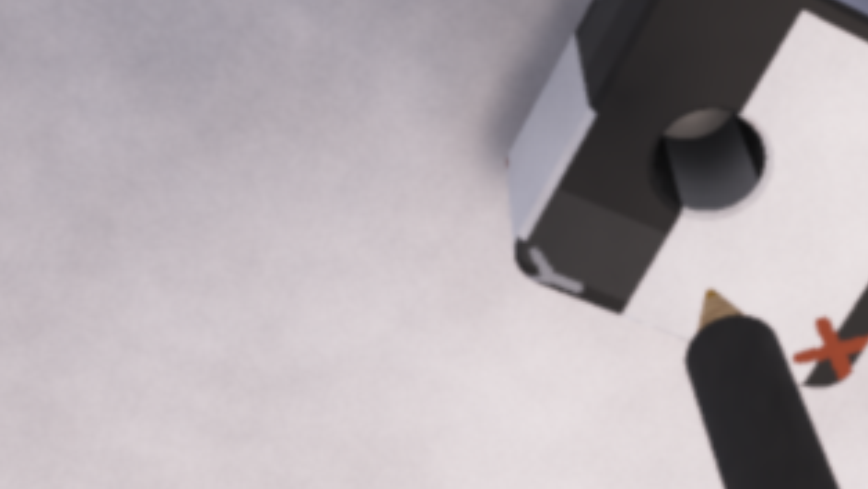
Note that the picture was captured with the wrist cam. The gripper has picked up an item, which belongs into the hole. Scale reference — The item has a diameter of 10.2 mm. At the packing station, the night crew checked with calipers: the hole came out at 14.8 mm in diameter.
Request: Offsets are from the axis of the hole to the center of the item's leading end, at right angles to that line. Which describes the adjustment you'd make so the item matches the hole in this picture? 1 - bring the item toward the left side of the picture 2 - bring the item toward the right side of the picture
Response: 2
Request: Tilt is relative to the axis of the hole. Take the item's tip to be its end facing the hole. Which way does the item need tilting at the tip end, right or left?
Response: Right
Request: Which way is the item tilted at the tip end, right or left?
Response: Left
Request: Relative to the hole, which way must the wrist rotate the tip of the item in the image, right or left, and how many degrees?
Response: Right, 2 degrees
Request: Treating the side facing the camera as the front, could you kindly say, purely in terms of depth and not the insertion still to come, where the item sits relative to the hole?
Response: In front of it
